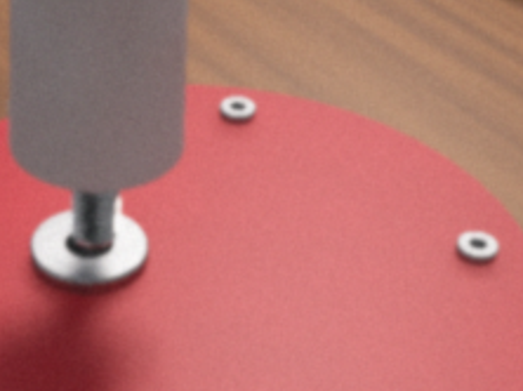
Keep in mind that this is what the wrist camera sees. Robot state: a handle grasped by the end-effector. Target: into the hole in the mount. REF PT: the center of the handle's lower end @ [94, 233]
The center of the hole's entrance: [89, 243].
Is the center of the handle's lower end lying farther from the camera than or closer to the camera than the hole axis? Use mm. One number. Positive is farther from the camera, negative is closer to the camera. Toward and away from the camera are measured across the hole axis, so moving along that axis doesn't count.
-2.7
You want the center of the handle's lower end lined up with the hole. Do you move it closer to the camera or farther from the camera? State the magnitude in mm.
farther, 2.7 mm
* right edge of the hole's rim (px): [115, 243]
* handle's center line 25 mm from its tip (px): [98, 54]
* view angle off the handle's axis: 53 degrees
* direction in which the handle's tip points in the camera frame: [0.01, 0.72, 0.70]
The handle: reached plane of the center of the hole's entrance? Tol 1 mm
no
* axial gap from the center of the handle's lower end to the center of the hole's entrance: 3.6 mm
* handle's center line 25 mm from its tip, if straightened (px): [98, 54]
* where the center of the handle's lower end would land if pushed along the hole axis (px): [94, 256]
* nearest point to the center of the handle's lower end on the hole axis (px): [89, 220]
